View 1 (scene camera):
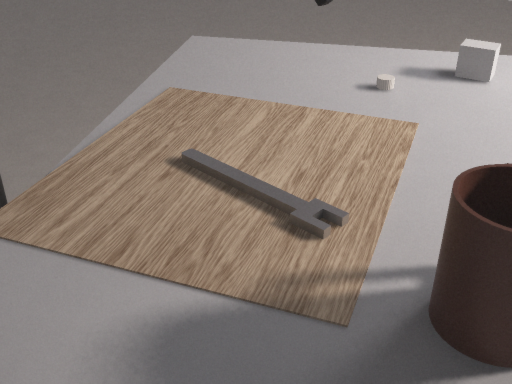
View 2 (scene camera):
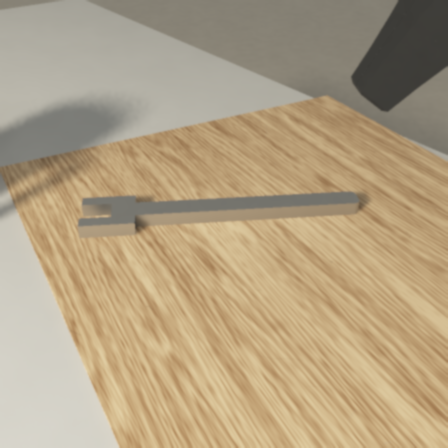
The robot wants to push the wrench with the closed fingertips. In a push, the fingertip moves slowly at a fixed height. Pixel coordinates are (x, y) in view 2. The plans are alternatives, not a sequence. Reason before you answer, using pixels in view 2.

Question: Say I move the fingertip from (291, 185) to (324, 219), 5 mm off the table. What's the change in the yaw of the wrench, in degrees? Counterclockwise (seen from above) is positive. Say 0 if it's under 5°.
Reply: Center of mass: (209, 210)
Looking along the push, its line passes 70 mm left of the center of mass.
Pushing on the left turns it clockwise.
Answer: -16

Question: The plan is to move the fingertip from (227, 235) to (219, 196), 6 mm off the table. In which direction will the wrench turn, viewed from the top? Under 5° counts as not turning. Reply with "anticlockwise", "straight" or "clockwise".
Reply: Center of mass: (209, 210)
Looking along the push, its line passes 9 mm right of the center of mass.
Pushing on the right turns it counterclockwise.
Answer: anticlockwise
